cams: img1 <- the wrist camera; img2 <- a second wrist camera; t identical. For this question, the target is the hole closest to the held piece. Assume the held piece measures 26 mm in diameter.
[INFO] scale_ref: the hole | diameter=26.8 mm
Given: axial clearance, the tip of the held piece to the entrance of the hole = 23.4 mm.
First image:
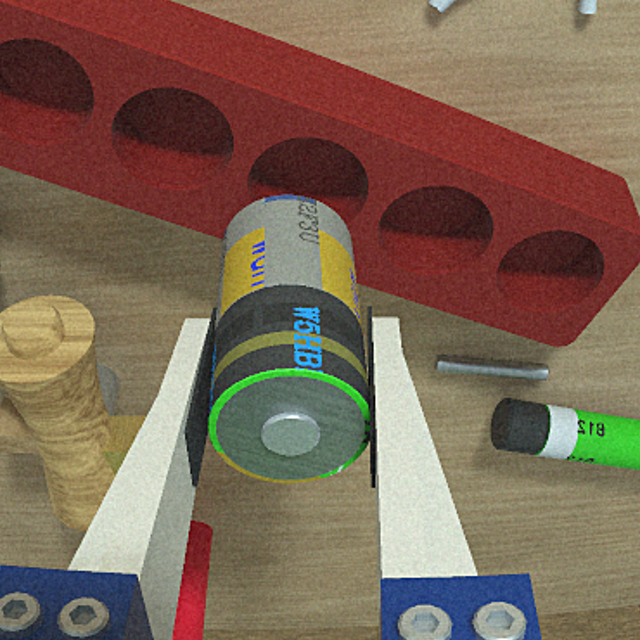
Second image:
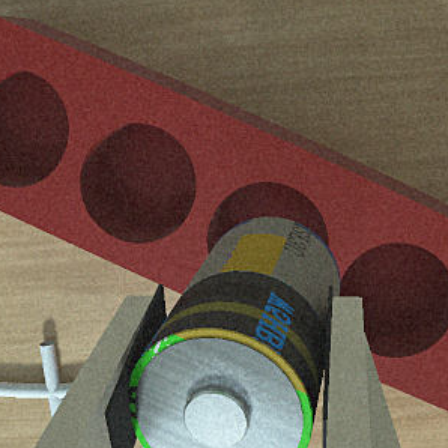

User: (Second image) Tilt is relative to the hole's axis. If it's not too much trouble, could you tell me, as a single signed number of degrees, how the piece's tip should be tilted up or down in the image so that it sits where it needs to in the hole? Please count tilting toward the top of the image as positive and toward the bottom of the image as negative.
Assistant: -6°
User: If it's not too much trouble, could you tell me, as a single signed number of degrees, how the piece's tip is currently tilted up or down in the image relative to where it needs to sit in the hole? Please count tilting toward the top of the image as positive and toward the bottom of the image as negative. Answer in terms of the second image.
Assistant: +6°
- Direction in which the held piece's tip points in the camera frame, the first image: [-0.06, -0.57, 0.82]
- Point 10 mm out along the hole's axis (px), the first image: [306, 216]
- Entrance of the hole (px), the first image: [308, 187]
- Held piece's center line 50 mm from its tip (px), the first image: [290, 431]
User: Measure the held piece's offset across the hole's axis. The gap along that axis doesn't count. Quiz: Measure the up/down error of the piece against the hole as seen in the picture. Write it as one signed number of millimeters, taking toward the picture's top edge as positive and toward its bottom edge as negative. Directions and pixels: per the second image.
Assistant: -2.3 mm
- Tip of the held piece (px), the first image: [286, 249]
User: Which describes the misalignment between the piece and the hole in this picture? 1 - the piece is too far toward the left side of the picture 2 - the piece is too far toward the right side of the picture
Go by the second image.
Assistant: 2
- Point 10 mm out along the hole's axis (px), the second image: [262, 253]
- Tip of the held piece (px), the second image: [272, 281]
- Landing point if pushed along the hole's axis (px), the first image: [292, 179]
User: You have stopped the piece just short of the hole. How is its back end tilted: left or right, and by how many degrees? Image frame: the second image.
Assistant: Left, 4°
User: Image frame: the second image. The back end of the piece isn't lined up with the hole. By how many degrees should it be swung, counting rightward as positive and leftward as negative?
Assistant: +4°
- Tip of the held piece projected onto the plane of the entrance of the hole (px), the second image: [282, 252]
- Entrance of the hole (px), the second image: [267, 242]
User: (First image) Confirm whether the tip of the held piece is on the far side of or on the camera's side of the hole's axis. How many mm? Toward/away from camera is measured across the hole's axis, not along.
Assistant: Camera's side, 1.9 mm
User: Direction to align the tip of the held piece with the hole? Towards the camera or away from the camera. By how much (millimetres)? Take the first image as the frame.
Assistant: Away, 1.9 mm
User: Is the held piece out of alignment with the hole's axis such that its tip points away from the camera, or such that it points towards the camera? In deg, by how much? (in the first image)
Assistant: Away, 6 deg
